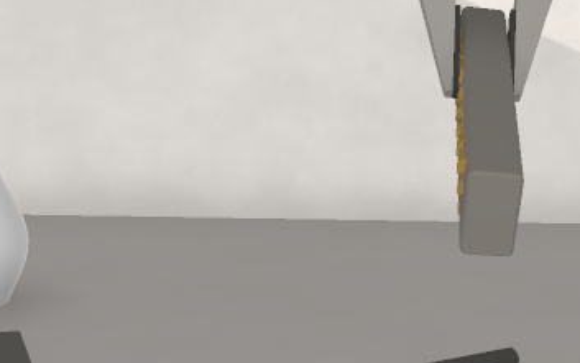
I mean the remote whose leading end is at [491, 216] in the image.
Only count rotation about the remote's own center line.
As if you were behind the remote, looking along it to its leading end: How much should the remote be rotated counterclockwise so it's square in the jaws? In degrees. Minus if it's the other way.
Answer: -2.8
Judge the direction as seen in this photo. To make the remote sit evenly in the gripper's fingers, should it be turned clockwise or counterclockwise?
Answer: counterclockwise
